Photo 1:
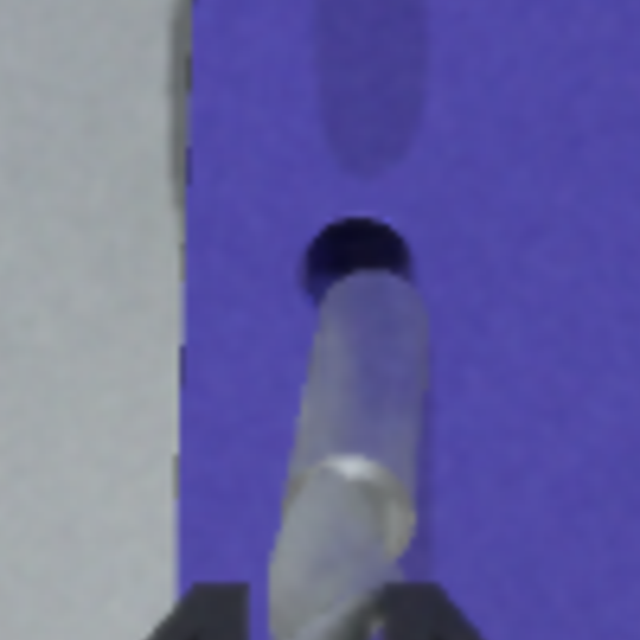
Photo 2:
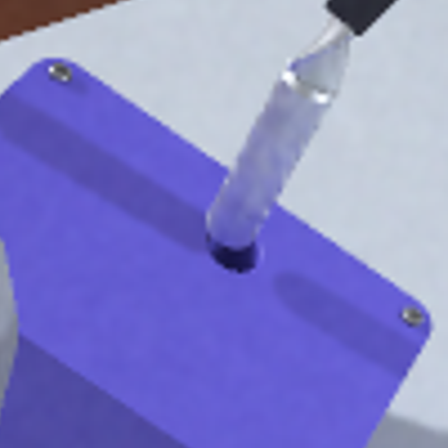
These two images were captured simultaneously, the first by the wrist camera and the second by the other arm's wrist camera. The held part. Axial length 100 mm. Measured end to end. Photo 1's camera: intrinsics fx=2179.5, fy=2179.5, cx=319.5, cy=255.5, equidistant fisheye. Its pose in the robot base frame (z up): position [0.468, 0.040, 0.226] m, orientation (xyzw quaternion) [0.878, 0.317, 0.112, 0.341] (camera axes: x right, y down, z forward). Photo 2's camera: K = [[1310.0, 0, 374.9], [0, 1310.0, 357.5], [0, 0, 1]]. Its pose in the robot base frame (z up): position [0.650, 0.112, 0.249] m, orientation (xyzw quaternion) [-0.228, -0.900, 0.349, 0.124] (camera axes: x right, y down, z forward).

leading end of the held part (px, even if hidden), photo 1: (373, 318)
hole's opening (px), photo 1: (358, 271)
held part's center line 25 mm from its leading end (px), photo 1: (360, 422)
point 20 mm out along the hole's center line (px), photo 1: (361, 346)
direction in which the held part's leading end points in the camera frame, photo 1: [0.07, -0.34, 0.94]
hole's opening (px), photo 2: (235, 248)
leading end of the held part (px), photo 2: (228, 230)
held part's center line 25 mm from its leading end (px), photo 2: (273, 149)
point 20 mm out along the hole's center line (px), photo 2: (268, 190)
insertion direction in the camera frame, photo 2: [-0.40, 0.51, 0.76]
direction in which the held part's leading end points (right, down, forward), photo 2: [-0.42, 0.56, 0.71]
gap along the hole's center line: 5.2 mm
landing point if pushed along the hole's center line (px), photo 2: (220, 245)
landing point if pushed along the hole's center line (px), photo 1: (372, 299)
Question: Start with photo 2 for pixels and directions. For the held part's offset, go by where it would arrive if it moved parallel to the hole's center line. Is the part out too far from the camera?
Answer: No
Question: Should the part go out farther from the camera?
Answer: Yes
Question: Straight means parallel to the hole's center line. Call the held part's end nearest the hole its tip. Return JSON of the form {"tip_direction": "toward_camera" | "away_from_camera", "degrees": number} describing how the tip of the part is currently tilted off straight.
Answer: {"tip_direction": "toward_camera", "degrees": 4}
